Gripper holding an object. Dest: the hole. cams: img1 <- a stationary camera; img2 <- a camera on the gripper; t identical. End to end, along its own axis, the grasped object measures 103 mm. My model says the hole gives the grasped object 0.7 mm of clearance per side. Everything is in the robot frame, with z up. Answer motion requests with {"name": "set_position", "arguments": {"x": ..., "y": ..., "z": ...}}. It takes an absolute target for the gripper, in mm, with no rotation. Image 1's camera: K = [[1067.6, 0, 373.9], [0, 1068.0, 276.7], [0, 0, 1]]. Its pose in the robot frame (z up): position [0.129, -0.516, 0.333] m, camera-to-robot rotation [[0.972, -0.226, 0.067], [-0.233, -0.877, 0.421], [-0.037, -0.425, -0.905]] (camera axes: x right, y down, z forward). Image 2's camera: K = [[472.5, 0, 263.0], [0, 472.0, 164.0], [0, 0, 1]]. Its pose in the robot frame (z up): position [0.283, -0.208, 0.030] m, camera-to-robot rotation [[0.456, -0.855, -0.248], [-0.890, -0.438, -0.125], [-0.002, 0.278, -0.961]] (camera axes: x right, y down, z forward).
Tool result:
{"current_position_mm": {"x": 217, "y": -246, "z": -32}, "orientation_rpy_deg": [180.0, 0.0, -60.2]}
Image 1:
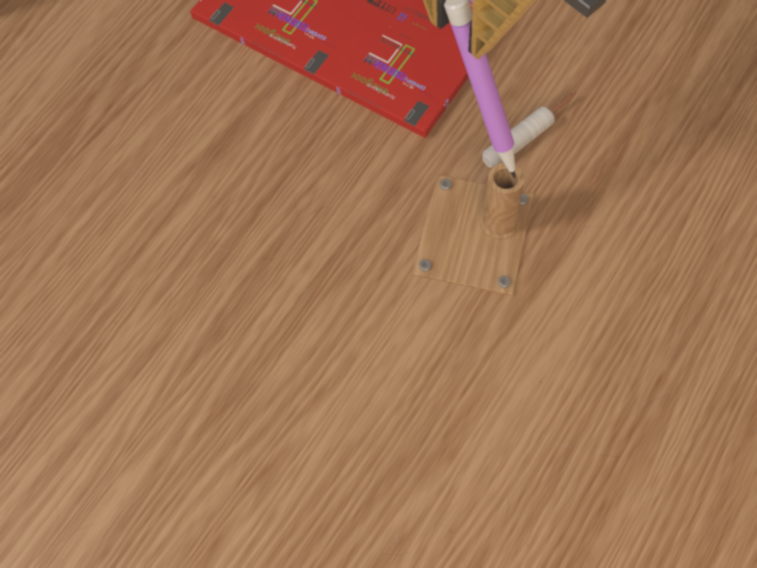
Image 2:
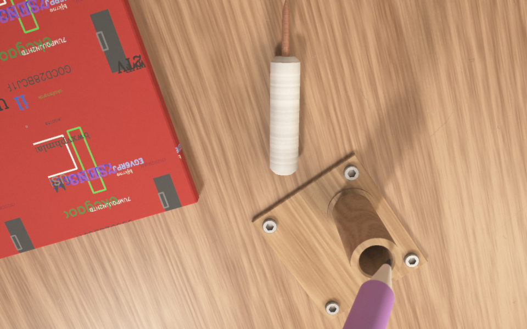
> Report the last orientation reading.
[180.0, 0.0, -60.2]
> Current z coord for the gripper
-32
